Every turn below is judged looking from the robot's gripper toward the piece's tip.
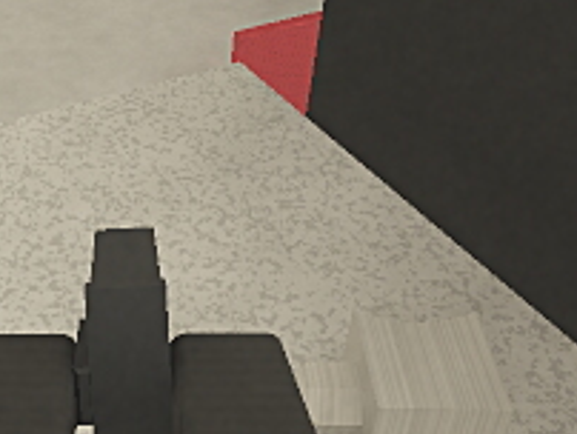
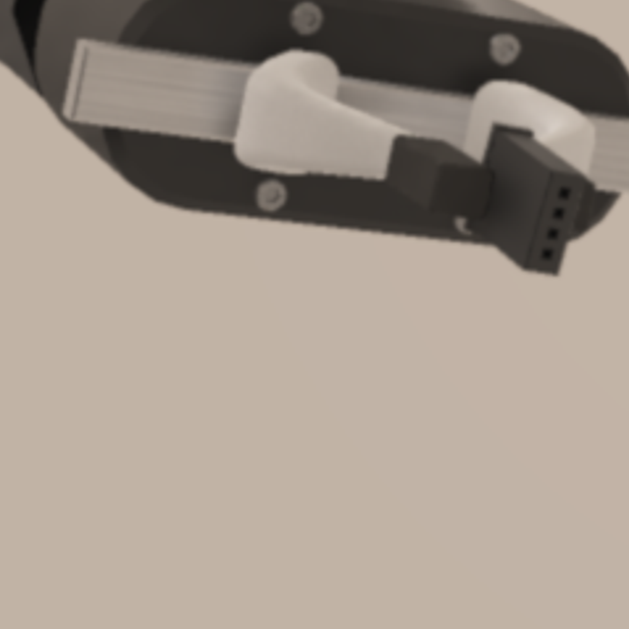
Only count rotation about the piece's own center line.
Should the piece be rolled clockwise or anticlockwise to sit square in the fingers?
Clockwise
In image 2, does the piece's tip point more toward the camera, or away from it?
Toward
